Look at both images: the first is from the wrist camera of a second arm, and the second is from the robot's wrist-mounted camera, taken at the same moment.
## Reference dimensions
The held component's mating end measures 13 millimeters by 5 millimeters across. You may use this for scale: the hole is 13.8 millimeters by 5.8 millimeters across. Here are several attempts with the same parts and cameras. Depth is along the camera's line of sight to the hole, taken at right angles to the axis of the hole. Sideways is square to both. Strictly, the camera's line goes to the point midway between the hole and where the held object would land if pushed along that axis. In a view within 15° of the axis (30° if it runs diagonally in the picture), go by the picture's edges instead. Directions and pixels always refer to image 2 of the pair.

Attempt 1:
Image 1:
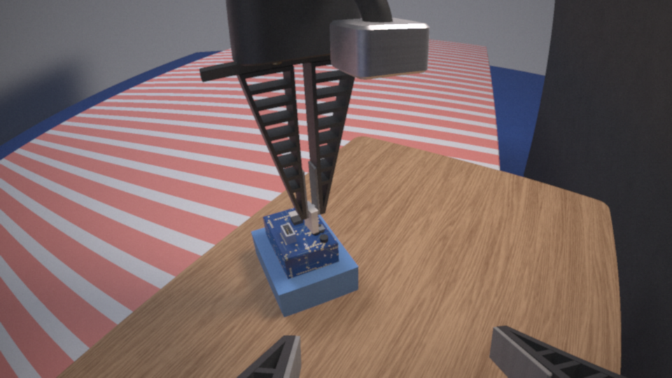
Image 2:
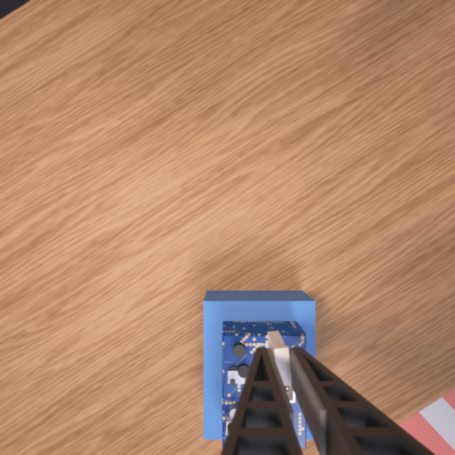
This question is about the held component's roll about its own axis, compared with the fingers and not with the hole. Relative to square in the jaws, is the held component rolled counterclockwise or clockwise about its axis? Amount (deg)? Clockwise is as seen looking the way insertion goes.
counterclockwise, 5.7°
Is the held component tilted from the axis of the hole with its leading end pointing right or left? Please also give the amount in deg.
0.0°
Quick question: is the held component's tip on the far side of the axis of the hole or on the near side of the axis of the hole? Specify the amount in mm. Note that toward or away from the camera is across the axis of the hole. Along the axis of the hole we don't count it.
near side, 34 mm
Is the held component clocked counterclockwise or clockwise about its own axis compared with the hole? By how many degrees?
counterclockwise, 5.7°
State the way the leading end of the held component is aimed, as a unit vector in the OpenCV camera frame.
[0.00, 0.00, 1.00]
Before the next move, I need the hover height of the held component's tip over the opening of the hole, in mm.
21 mm

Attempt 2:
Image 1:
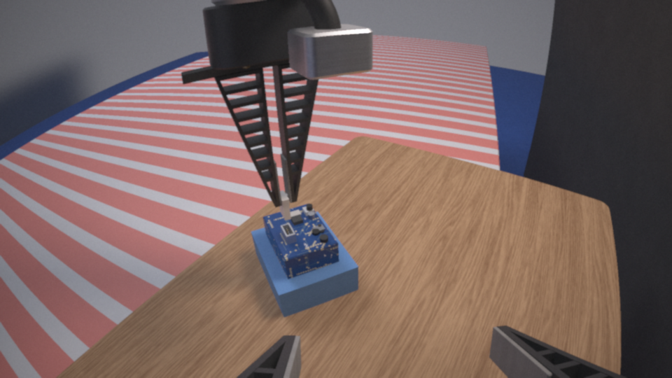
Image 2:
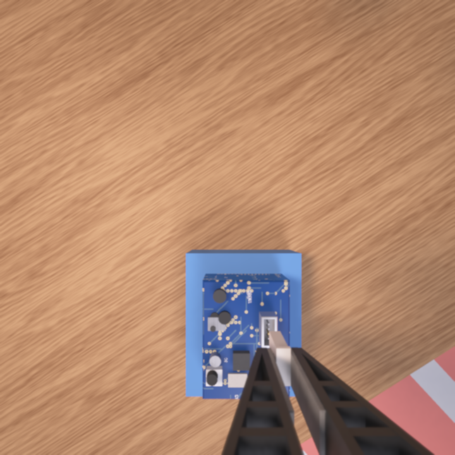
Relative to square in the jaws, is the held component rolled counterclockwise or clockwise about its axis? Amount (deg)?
0.0°
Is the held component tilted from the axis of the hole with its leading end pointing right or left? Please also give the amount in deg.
0.0°
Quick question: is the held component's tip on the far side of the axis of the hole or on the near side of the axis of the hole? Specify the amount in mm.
0 mm
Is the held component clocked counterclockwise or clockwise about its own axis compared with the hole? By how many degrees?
0.0°
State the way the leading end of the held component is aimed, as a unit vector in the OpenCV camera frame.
[0.00, 0.00, 1.00]
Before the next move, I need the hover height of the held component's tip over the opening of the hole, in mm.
15 mm

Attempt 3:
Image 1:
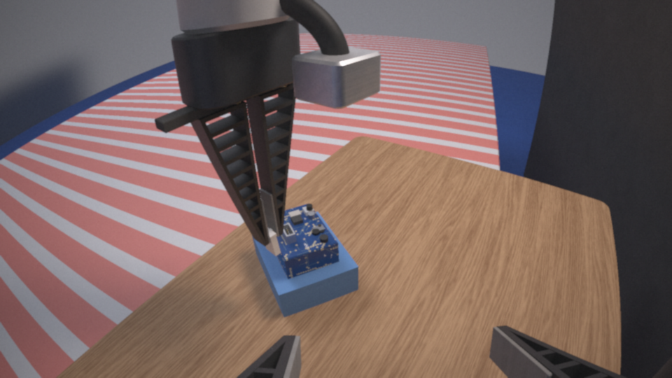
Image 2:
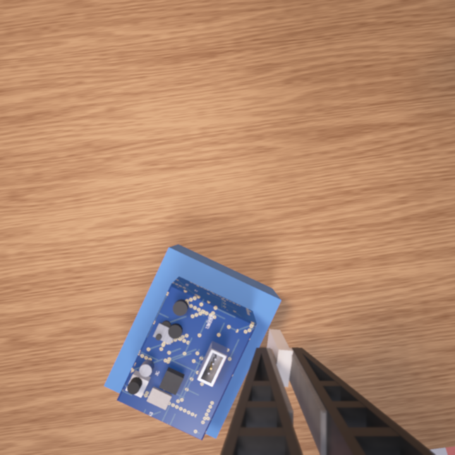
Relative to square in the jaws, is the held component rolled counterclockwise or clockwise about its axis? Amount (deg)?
clockwise, 6.5°
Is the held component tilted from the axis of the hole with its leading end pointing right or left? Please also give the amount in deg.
left, 1.7°
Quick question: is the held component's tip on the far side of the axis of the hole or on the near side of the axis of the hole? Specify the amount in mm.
near side, 10 mm
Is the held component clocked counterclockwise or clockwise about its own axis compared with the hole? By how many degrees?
counterclockwise, 18.7°
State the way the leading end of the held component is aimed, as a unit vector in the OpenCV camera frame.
[-0.04, -0.08, 1.00]
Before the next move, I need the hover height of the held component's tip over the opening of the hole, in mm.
3 mm
